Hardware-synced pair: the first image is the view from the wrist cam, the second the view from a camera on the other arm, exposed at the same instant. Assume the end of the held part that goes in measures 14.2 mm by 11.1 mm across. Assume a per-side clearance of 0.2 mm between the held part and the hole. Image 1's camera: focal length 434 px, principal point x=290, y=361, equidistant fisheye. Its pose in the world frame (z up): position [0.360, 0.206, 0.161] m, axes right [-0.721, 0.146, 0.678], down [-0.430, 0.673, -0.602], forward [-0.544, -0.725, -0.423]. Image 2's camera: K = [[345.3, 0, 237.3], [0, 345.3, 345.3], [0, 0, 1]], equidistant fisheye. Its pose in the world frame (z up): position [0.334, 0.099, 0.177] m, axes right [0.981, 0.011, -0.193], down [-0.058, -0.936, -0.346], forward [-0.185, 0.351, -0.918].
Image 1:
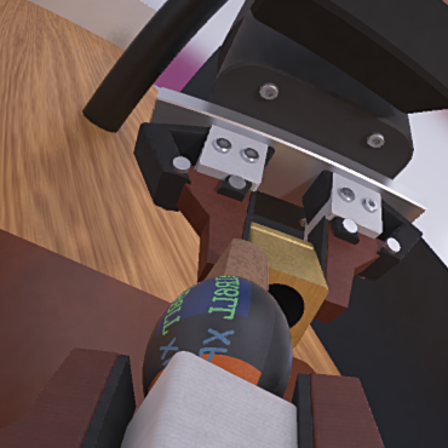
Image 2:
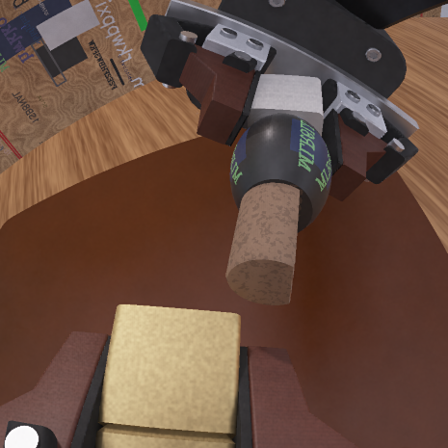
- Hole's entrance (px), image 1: x=274, y=309
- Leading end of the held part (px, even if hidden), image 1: x=235, y=267
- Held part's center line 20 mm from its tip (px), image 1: x=224, y=323
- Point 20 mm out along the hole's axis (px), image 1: x=282, y=366
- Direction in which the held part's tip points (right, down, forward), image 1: [-0.01, -0.65, 0.76]
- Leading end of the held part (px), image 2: x=267, y=284
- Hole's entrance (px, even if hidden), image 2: x=179, y=333
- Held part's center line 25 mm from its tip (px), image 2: x=279, y=186
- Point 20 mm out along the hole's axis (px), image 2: x=190, y=246
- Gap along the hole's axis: 5.7 mm
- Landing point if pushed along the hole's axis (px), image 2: x=267, y=315
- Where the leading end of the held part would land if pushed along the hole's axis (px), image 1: x=234, y=255

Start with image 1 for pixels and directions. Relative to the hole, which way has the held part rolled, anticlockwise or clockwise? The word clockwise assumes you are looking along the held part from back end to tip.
Clockwise

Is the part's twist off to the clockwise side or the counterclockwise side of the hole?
clockwise

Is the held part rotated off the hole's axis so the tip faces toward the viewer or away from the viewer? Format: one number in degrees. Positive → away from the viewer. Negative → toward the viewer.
+3

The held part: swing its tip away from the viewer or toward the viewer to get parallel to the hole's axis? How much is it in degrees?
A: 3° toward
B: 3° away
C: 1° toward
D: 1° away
A

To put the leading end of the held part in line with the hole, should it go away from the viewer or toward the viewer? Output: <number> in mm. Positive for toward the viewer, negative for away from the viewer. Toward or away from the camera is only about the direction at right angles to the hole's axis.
-15.7

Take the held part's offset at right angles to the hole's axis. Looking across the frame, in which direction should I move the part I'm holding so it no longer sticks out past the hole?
To the right.

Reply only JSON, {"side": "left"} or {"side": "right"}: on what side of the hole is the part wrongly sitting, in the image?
{"side": "left"}

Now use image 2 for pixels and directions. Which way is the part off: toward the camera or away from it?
Toward the camera, 9.7 mm.

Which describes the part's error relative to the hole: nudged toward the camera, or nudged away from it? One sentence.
It's nudged toward the camera.
